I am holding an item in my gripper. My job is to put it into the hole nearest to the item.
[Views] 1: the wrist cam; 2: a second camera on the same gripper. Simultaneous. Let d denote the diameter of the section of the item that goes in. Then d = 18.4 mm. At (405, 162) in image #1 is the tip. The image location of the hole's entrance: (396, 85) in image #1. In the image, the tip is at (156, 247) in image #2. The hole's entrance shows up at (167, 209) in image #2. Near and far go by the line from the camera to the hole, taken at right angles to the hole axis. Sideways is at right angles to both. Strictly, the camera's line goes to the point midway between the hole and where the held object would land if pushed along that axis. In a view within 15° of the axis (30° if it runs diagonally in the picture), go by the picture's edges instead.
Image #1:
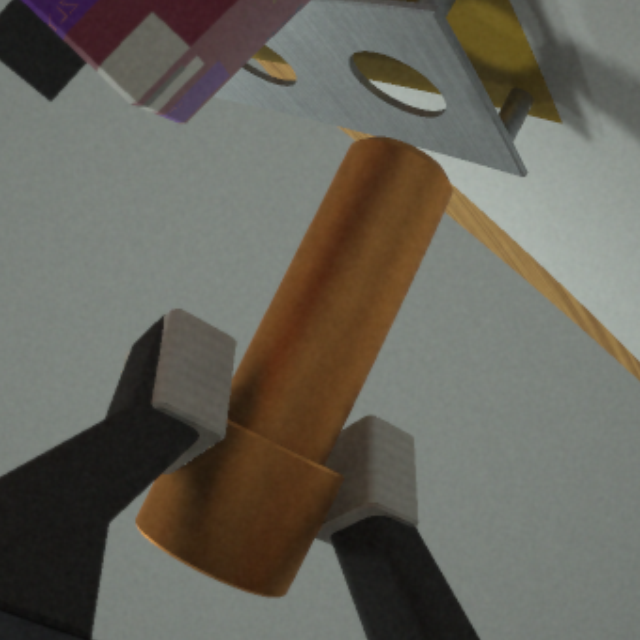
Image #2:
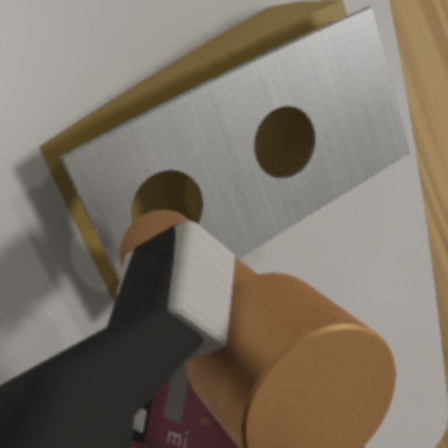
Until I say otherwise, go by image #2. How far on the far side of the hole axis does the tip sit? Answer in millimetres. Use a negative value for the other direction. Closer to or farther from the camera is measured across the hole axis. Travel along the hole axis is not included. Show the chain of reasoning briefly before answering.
Image #2: tip at (156, 247), hole at (167, 209)
Image #1: tip at (405, 162), hole at (396, 85)
Let g be the gap along the axis, d the offset away from image #2's camera, and s the offset downward in image #2
s ≈ 8.9 mm
In image #2 it looks 1.9 mm out along the axis: 0.47 g + 0.88 d - 0.05 s = 1.9
In image #1 it looks 10.2 mm out along the axis: 0.92 g - 0.13 d - 0.38 s = 10.2
Solving: g = 14.1 mm, d = -4.9 mm
=> -4.9
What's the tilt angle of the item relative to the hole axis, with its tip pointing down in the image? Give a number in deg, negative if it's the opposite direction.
-4
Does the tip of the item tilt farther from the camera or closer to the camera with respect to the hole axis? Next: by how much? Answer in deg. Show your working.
Tip at (156, 247)
50 mm back along its center line: (259, 346)
If it were straight, that would be at (279, 330)
The difference has a component of 7.2 px closer to the camera
At about 4.68 px/mm, that's 7.2 / 4.68 = 1.5 mm
Its rear end leans asin(1.5 / 50) = 2° that way, so its tip points farther from the camera
=> 2 deg farther
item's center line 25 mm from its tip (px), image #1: (339, 297)
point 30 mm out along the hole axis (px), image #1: (314, 228)
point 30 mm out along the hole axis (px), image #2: (227, 241)
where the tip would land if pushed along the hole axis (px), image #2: (133, 231)
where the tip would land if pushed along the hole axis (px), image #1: (443, 93)
